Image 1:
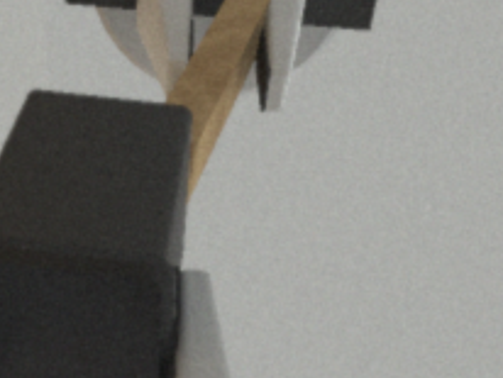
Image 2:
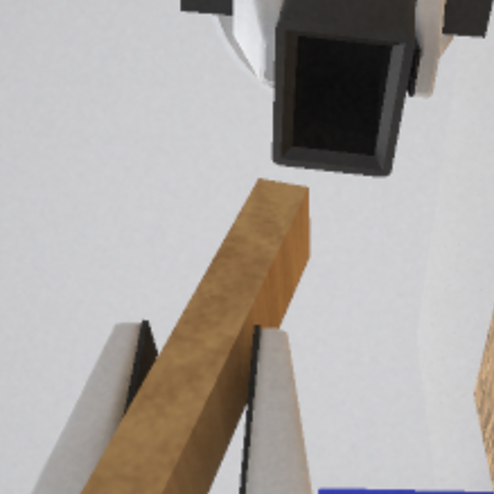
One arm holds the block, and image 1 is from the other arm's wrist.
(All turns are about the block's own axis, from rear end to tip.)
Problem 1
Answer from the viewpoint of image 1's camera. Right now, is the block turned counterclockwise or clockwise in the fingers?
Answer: clockwise

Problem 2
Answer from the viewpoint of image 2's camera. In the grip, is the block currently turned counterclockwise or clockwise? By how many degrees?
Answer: counterclockwise, 3 degrees

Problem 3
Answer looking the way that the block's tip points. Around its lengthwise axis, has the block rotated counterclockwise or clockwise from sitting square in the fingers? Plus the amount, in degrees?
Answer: counterclockwise, 3 degrees
